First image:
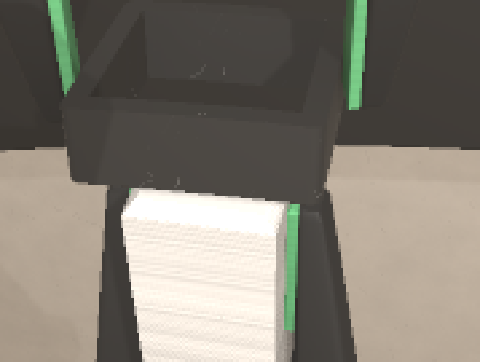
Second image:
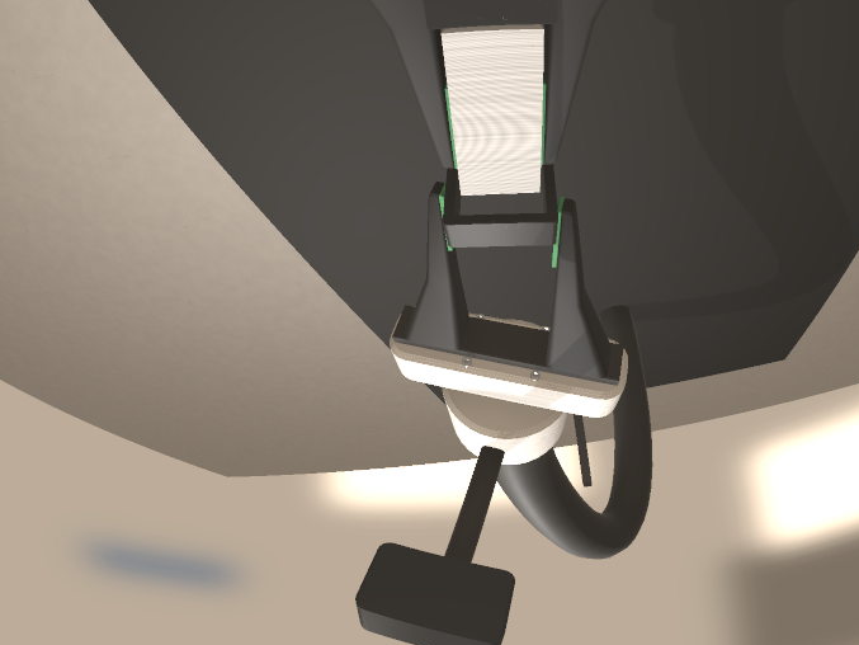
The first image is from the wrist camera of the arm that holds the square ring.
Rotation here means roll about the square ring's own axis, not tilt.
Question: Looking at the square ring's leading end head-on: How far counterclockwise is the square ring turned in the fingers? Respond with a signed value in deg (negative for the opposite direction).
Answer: 13
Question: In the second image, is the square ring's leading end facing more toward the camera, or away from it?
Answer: toward
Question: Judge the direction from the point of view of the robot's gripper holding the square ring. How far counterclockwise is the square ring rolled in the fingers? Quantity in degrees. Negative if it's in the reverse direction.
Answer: -13
